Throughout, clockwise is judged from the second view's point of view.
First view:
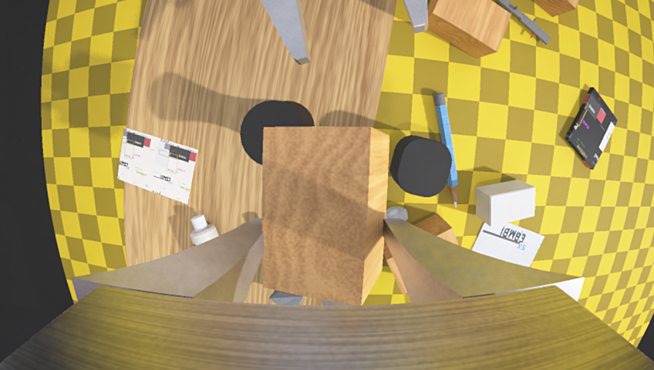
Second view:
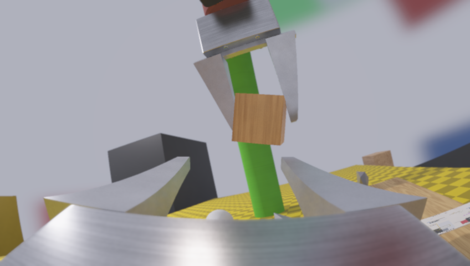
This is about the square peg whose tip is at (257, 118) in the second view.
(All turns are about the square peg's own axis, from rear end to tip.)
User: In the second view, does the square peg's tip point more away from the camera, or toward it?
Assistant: toward
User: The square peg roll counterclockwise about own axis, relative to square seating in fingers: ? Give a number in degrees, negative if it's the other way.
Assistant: -20
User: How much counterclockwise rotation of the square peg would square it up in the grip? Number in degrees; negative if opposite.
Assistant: 20
